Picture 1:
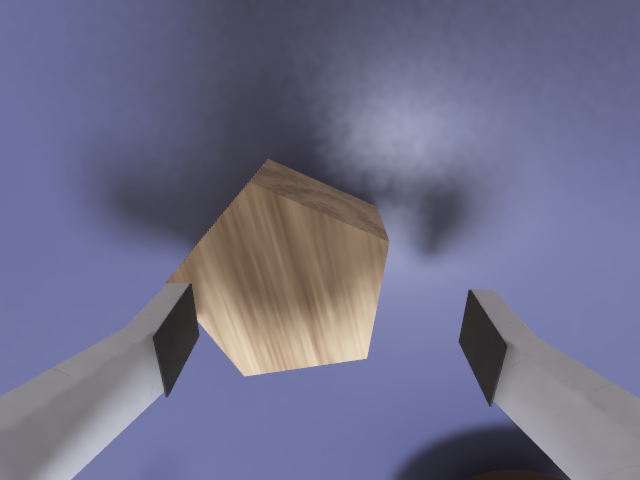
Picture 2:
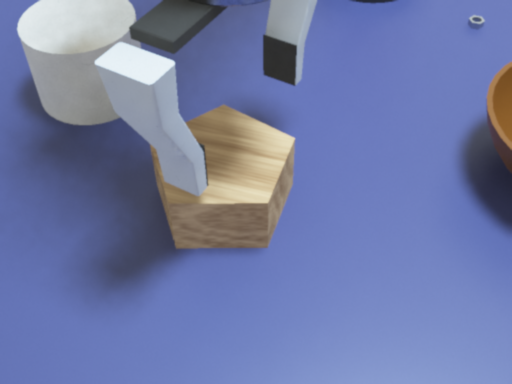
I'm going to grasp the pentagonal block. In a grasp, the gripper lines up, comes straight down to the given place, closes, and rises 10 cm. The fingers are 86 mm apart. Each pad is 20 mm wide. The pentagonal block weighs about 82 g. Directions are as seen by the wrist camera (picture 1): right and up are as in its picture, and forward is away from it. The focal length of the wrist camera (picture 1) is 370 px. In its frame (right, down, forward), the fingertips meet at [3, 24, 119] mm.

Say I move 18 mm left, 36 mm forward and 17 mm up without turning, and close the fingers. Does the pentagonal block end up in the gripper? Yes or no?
Yes

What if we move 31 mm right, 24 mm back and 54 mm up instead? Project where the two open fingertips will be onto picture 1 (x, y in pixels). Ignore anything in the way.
[285, 120] and [624, 123]

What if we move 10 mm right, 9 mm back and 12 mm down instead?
[220, 356] and [509, 363]

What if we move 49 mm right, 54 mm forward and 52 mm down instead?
[339, 398] and [524, 403]

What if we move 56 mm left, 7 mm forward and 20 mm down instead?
[38, 363] and [288, 370]

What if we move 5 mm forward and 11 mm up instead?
[201, 275] and [457, 280]

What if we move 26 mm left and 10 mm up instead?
[114, 280] and [380, 285]
